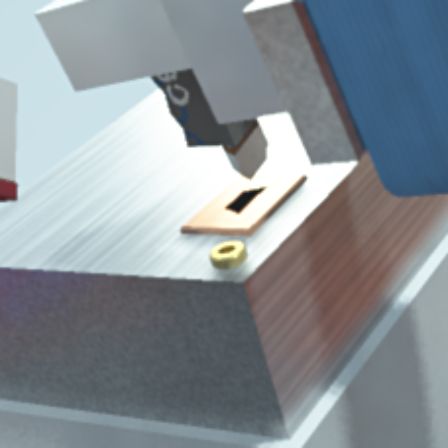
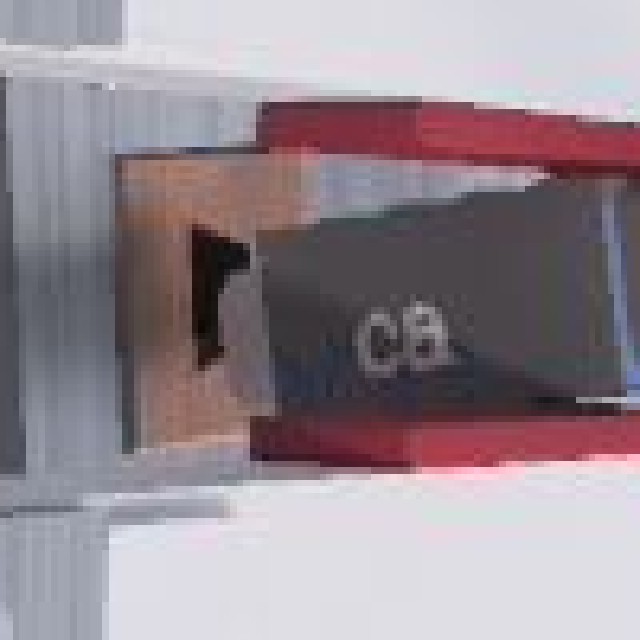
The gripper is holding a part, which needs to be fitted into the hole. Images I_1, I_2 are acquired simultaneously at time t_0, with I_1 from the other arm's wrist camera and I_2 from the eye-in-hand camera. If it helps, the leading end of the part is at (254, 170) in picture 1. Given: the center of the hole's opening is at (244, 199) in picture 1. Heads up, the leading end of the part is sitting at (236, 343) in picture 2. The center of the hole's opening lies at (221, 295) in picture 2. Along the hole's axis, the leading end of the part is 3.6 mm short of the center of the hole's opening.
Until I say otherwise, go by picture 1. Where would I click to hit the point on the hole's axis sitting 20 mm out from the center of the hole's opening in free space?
(208, 74)
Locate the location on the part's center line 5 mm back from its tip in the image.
(241, 143)
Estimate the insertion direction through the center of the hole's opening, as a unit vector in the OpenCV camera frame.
[0.22, 0.83, 0.51]
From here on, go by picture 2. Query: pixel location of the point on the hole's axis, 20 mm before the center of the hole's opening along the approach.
(433, 324)
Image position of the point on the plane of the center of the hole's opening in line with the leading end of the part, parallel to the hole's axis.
(200, 337)
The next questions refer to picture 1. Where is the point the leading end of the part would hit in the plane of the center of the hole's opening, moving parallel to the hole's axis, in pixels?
(260, 192)
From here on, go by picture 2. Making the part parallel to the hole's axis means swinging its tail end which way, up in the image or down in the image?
Down
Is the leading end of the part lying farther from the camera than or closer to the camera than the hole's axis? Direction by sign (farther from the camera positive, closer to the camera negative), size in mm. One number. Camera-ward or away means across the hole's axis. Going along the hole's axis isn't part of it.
-0.9
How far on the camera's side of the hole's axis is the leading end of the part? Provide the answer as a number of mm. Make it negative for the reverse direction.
0.9
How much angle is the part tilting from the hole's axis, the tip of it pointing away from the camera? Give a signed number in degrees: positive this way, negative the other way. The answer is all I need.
-1
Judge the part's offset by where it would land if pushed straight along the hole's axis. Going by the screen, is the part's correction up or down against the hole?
The correction is up on the screen.
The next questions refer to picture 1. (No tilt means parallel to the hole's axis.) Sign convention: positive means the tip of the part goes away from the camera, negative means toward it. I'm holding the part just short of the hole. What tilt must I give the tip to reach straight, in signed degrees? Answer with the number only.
-6
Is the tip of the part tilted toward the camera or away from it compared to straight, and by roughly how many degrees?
Away from the camera, 6°
